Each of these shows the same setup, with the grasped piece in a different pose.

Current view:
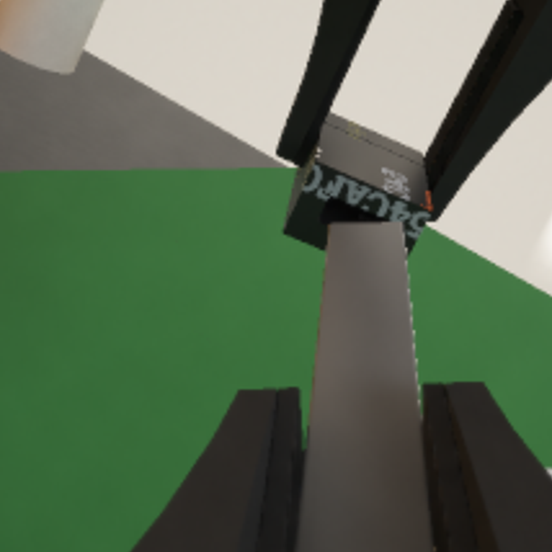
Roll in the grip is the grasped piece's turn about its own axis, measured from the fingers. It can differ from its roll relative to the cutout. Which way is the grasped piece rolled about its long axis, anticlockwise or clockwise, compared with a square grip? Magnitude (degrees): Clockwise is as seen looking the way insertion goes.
0.0 degrees
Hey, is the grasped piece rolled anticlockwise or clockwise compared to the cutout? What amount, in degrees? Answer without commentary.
anticlockwise, 26.5 degrees
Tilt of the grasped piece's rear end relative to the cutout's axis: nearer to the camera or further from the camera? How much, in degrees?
0.0 degrees
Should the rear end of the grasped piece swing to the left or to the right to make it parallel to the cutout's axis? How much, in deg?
0.0 degrees
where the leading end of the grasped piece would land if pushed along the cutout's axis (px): (366, 206)

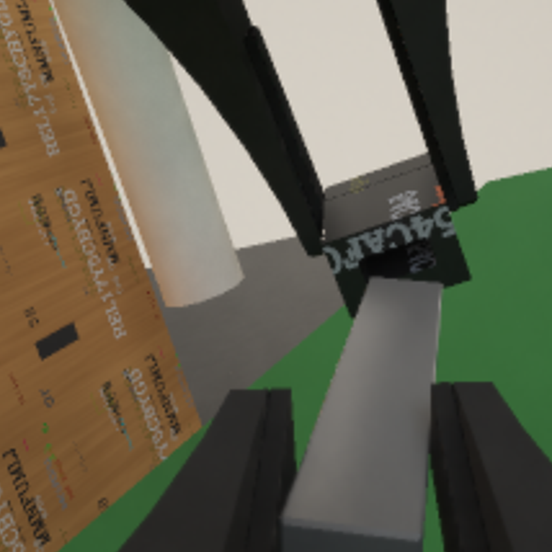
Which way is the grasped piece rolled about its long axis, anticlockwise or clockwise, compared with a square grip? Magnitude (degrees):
clockwise, 5.3 degrees
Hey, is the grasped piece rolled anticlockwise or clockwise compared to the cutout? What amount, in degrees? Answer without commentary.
clockwise, 22.6 degrees
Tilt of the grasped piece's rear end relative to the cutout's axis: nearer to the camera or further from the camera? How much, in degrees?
nearer, 8.5 degrees
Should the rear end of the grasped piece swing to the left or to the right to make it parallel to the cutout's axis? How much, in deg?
right, 6.3 degrees
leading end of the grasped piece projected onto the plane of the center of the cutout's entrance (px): (402, 273)

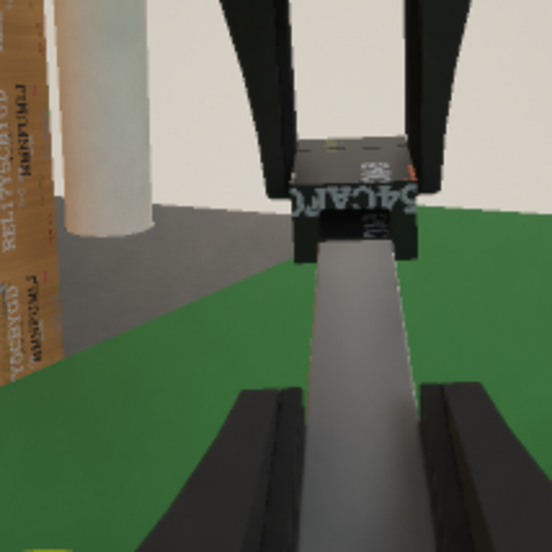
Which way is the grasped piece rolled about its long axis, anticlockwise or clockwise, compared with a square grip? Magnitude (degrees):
0.0 degrees
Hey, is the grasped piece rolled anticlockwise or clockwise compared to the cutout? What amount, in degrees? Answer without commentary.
0.0 degrees
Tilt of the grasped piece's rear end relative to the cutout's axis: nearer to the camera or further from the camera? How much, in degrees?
0.0 degrees
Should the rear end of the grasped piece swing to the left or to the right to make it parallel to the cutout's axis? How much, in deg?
0.0 degrees
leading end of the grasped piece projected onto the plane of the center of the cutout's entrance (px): (354, 222)

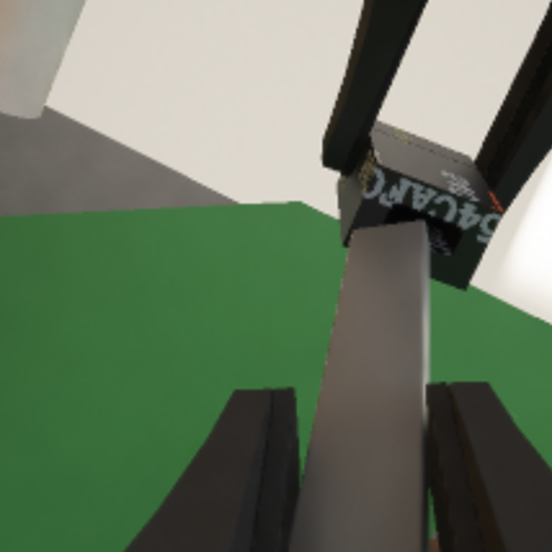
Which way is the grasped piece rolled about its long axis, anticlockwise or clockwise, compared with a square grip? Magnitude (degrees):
anticlockwise, 8.3 degrees
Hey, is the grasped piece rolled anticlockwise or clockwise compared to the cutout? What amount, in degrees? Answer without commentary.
anticlockwise, 32.6 degrees
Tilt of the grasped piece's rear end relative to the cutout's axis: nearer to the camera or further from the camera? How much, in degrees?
further, 0.1 degrees
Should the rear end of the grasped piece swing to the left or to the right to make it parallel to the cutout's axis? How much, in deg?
right, 7.4 degrees
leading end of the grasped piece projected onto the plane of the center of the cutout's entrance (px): (390, 235)
